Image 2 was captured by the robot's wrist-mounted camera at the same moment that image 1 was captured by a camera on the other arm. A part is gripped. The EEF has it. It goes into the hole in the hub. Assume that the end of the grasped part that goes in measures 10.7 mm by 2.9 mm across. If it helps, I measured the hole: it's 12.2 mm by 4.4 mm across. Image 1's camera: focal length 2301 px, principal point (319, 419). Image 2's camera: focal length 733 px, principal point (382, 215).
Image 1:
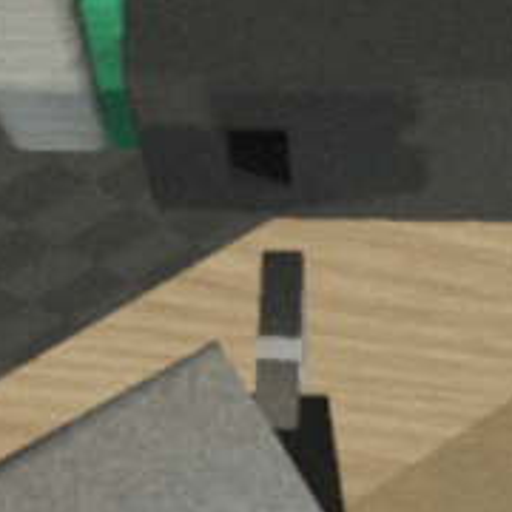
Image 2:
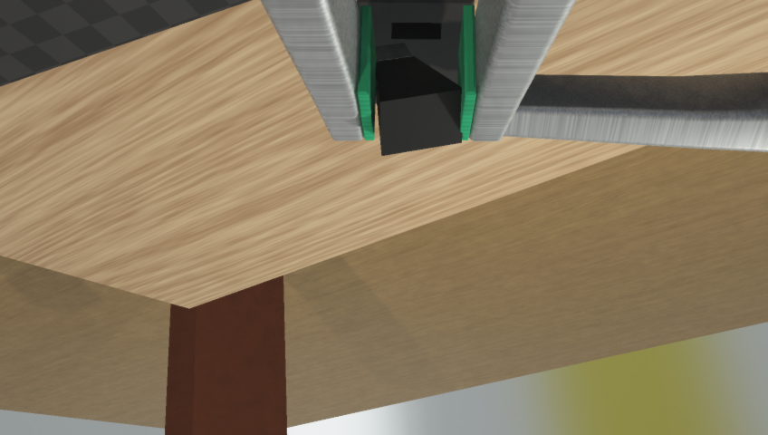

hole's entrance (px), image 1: (257, 159)
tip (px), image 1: (285, 289)
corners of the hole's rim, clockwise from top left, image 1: (220, 128), (287, 129), (291, 187), (229, 186)
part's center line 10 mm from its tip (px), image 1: (280, 413)
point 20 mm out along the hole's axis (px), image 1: (249, 448)
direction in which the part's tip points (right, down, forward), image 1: [0.03, -0.88, 0.48]
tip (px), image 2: (382, 50)
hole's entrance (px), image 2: (416, 31)
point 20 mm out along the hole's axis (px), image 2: (415, 70)
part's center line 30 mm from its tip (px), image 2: (417, 114)
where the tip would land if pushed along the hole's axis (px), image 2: (383, 37)
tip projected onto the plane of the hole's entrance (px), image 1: (287, 195)
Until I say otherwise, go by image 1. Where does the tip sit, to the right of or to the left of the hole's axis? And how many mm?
right, 2.2 mm
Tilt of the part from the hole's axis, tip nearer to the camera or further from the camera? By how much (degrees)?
further, 17°
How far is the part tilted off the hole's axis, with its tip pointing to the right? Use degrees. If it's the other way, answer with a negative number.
+1
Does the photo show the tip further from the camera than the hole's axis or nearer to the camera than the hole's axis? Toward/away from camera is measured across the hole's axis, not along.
further
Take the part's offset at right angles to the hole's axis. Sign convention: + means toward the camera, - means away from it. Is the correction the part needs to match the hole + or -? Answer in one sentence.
The correction is +.
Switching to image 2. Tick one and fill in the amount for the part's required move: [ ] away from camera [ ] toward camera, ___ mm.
Toward camera, 2.2 mm
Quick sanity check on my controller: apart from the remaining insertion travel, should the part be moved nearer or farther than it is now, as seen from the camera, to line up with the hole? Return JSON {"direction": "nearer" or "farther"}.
{"direction": "nearer"}
